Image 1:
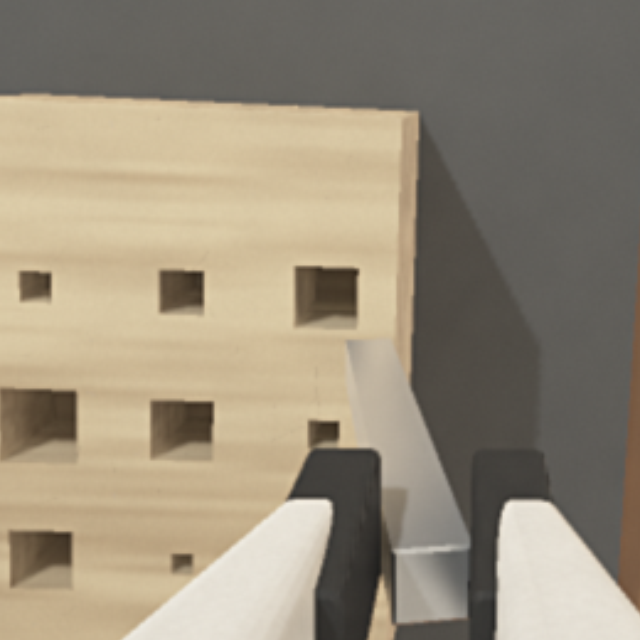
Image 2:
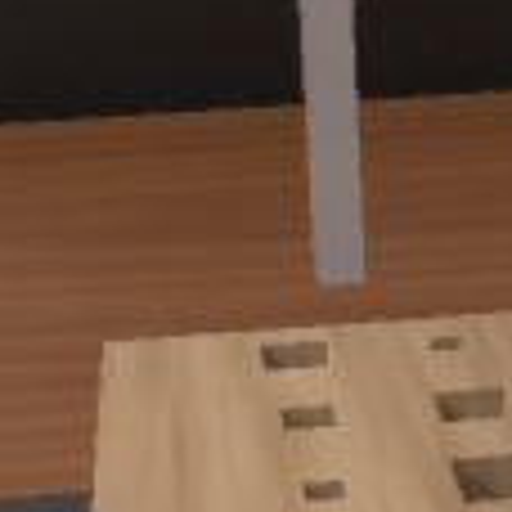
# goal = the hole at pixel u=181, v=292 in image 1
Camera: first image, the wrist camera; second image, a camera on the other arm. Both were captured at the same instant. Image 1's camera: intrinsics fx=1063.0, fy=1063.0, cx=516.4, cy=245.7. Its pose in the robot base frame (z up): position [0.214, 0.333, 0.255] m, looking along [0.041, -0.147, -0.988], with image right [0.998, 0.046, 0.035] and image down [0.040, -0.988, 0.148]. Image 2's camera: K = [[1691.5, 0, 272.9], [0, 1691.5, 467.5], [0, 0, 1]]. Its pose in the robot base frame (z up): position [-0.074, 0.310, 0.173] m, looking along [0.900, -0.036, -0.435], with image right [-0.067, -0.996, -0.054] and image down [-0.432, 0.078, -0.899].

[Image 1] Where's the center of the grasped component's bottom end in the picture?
[368, 360]
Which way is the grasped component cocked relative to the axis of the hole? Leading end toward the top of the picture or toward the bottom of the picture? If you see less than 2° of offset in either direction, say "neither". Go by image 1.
neither
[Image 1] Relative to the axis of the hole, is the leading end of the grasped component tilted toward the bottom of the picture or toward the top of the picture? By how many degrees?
up, 1°
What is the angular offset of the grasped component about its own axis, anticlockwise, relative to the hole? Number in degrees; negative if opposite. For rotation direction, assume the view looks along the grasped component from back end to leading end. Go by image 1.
1
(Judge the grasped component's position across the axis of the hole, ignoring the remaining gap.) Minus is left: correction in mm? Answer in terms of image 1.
-34 mm
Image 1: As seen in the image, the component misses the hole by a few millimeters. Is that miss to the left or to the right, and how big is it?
To the right, 34 mm
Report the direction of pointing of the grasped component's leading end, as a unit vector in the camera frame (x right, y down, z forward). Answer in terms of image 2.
[0.06, 0.96, 0.27]
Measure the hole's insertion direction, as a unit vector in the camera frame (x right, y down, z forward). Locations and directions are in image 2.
[0.05, 0.90, 0.44]
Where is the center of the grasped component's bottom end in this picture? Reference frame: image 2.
[339, 280]
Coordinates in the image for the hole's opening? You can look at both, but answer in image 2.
[308, 417]
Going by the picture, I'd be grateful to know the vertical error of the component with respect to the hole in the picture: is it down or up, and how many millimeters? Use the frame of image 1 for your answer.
Down, 10 mm
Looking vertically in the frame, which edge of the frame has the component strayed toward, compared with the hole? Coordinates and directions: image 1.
The bottom edge
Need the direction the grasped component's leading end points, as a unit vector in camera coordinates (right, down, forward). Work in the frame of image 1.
[-0.21, -0.16, 0.97]
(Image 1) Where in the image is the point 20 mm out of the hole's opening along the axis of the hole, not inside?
[146, 316]
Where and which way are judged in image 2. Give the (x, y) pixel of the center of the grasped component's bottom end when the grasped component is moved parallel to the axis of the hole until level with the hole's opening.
[341, 332]
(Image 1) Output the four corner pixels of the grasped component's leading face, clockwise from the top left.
[345, 339], [390, 338], [390, 381], [345, 383]
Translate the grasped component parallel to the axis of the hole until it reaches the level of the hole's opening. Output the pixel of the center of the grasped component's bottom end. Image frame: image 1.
[373, 347]
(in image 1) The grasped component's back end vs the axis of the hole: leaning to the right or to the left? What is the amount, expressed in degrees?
right, 10°
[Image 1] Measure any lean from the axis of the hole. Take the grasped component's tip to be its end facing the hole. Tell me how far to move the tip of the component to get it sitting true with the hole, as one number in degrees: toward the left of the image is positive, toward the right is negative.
-10°
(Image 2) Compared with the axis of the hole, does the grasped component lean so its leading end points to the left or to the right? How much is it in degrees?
right, 1°
